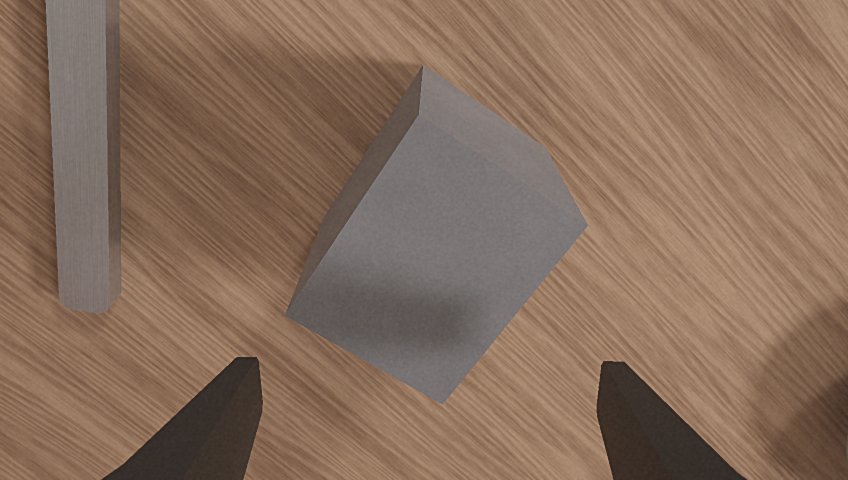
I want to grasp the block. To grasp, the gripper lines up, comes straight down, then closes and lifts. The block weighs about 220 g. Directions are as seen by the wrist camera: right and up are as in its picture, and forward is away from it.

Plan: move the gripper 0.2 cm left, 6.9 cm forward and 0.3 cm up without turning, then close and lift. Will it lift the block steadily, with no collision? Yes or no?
No

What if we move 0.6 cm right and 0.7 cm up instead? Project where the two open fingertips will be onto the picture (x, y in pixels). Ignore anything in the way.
(285, 352) and (623, 355)

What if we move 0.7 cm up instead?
(260, 353) and (598, 357)
